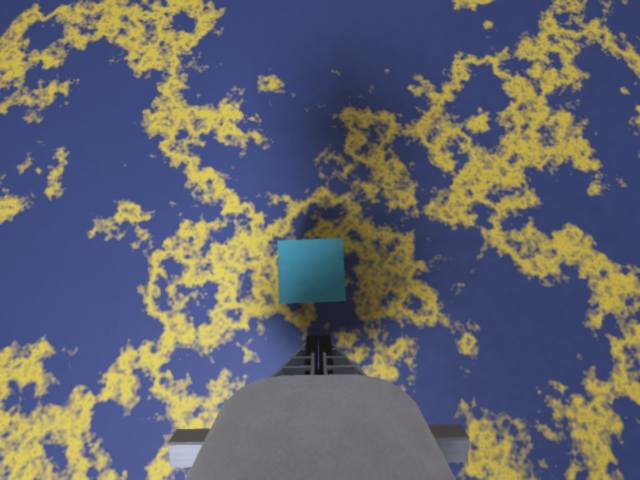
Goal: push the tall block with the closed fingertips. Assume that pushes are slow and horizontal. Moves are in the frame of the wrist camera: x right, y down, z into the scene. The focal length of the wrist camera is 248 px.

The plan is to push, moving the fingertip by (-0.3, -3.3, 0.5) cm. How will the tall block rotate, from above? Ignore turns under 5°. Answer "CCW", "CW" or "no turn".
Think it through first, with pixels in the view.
The push goes from (318, 348) to (313, 288).
In the view, it goes mostly up.
The center of mass is at (312, 272).
The push's line passes through the center of mass.
Pushing up, through the center of mass, slides it with almost no turn.
Answer: no turn
